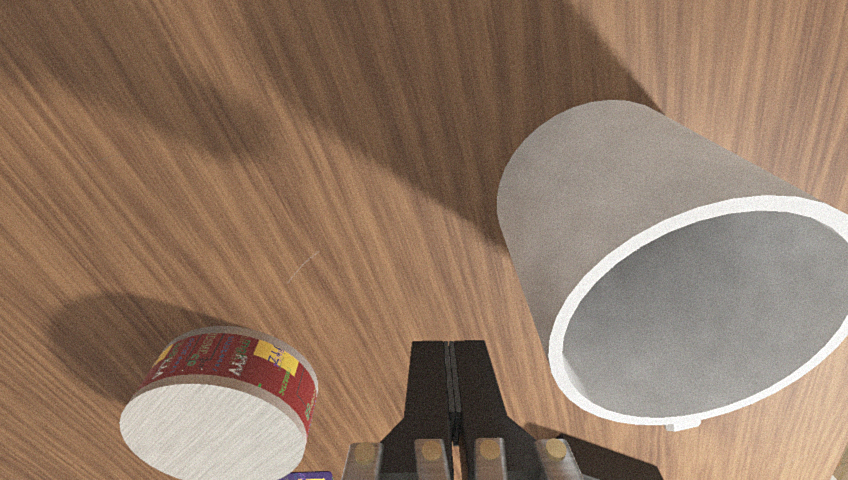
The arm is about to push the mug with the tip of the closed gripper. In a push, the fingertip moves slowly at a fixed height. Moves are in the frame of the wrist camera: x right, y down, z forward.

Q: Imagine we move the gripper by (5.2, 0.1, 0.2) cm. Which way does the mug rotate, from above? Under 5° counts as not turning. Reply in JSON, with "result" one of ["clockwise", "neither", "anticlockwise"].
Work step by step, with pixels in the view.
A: The push goes from (447, 358) to (608, 361).
In the view, it goes mostly right.
The center of mass is at (626, 251). Projected to the push's height, it's at (673, 310).
The push's line passes below the center of mass.
Pushing right, below the center of mass, turns it counterclockwise.
Answer: {"result": "anticlockwise"}

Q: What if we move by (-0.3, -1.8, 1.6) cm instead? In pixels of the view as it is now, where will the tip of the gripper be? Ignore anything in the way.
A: (436, 293)

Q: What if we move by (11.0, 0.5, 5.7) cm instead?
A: (682, 333)

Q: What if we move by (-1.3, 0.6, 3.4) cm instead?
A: (410, 348)

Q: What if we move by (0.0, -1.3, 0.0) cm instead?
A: (447, 318)

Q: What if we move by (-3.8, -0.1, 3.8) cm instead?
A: (347, 329)

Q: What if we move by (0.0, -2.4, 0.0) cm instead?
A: (447, 283)

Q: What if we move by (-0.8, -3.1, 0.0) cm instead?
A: (420, 259)
